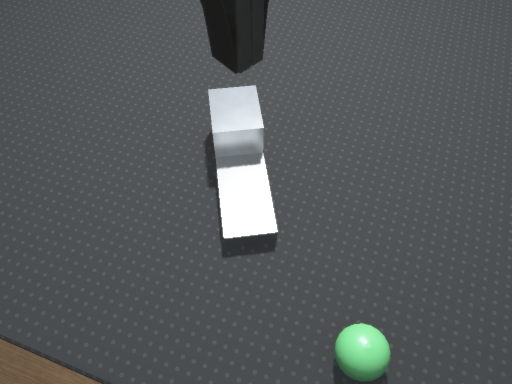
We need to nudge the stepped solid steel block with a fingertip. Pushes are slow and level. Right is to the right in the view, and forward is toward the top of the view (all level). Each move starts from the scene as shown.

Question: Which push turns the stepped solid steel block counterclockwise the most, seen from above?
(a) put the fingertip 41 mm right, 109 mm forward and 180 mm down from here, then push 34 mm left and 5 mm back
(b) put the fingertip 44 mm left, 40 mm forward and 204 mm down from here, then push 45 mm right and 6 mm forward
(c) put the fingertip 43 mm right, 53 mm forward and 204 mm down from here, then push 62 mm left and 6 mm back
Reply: (b)

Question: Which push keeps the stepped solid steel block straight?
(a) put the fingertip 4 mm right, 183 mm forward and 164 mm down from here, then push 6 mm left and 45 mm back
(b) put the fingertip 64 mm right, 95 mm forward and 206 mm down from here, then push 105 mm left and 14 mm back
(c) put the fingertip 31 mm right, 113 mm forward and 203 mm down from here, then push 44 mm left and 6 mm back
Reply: (a)

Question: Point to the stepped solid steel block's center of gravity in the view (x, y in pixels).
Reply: [239, 151]

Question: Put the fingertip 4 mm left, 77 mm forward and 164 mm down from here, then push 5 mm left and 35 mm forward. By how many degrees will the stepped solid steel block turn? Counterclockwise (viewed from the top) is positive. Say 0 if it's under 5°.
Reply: 0
